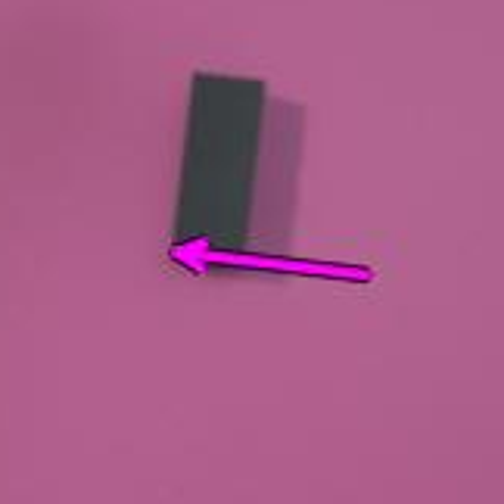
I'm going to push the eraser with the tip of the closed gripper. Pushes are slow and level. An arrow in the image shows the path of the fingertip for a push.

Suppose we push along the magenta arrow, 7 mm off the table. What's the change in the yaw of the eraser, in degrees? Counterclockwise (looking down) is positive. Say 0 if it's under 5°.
-45
